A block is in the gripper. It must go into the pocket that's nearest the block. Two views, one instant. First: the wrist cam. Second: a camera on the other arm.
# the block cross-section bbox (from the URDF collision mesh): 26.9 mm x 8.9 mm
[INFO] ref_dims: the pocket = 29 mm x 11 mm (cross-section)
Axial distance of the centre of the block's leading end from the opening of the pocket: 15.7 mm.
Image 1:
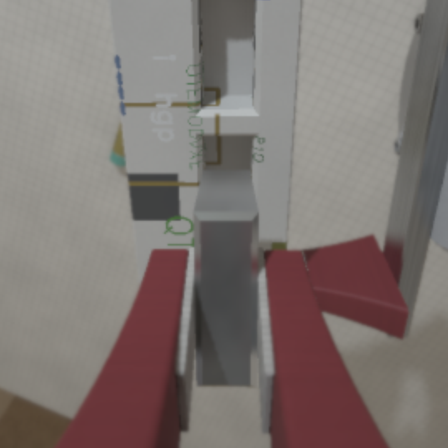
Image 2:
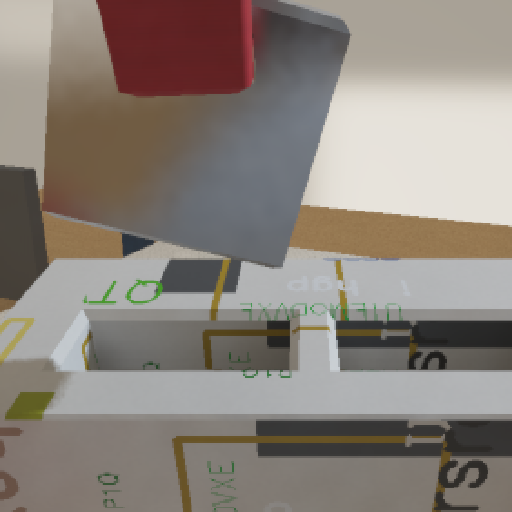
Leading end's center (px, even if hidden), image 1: (226, 236)
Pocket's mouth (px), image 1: (227, 197)
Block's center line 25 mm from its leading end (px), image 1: (226, 296)
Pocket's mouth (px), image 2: (181, 337)
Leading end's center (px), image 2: (172, 229)
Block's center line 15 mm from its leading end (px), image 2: (194, 108)
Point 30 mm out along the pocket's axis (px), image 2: (152, 110)
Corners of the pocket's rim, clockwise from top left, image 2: (87, 313), (290, 313), (289, 364), (54, 364)
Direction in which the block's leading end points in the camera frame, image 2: [-0.26, 0.86, 0.44]
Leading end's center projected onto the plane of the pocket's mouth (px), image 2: (185, 336)
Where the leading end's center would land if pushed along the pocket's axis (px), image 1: (227, 194)

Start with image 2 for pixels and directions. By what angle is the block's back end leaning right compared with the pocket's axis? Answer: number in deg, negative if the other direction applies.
15

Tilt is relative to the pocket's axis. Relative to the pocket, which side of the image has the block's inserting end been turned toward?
Left

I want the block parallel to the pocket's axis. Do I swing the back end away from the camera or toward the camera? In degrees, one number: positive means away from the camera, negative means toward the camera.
5

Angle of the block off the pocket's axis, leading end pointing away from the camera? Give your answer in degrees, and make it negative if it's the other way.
5
